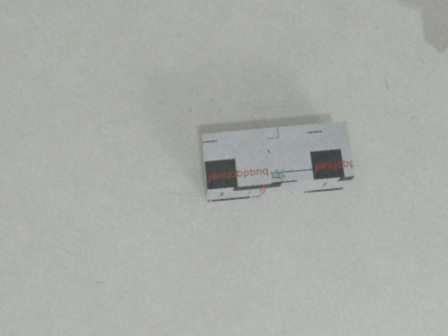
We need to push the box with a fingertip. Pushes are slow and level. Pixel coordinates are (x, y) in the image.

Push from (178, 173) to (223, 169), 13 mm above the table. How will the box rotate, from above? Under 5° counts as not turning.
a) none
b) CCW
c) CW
a
